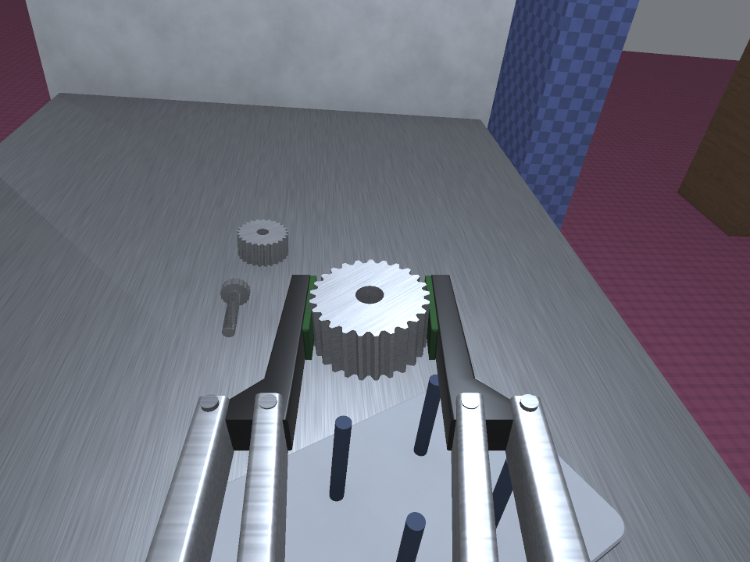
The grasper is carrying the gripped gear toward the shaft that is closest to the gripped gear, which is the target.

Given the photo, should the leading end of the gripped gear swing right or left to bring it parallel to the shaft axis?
Left
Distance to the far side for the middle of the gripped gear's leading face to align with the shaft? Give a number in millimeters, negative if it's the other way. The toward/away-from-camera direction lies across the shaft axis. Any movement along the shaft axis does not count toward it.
9
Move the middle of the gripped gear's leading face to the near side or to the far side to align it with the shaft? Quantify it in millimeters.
Far side, 9 mm
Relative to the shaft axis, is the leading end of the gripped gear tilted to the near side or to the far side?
Far side
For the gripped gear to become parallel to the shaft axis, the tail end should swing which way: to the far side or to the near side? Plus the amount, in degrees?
Far side, 2°
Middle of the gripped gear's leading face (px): (370, 338)
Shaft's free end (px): (343, 422)
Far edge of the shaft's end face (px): (344, 415)
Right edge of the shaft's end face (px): (352, 423)
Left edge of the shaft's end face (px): (335, 421)
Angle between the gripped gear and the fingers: 90°
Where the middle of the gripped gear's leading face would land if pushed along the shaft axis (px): (357, 442)
